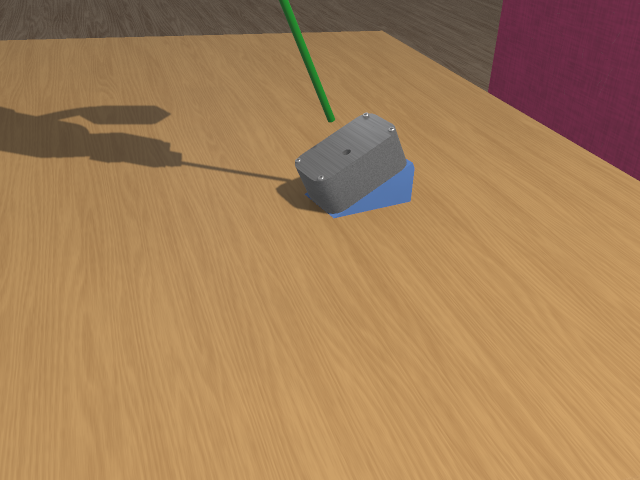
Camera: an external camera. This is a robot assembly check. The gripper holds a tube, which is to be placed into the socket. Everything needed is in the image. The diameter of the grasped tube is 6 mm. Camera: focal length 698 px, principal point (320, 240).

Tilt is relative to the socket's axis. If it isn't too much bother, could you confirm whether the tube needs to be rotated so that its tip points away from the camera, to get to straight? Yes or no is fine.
No
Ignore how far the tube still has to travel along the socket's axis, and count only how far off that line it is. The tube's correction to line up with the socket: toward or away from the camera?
Toward
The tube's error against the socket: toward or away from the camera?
Away
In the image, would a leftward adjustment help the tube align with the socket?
No
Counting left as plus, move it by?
-1 mm
